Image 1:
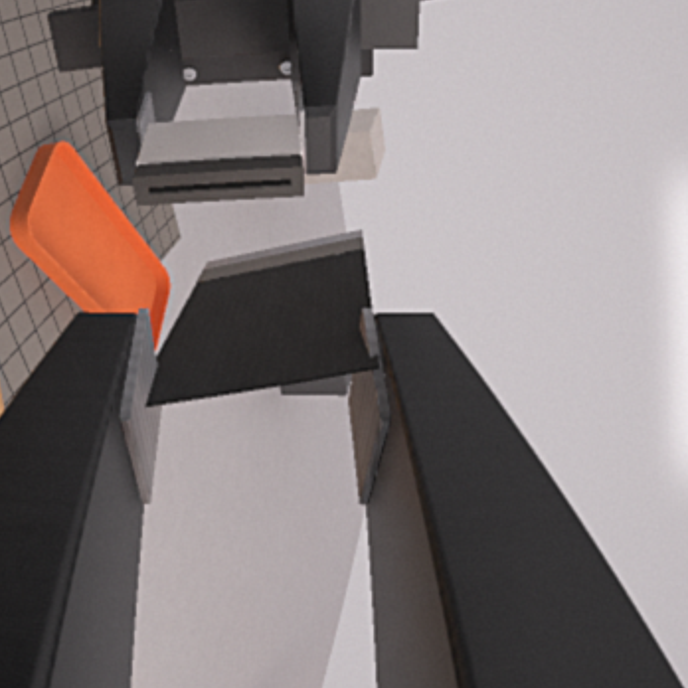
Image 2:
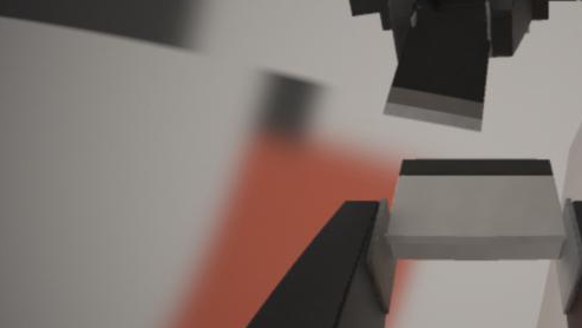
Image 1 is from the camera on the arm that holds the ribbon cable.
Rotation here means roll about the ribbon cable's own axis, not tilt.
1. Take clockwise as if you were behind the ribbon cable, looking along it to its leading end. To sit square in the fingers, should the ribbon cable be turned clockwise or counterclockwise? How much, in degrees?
Clockwise, 15°
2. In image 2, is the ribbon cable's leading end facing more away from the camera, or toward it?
Toward
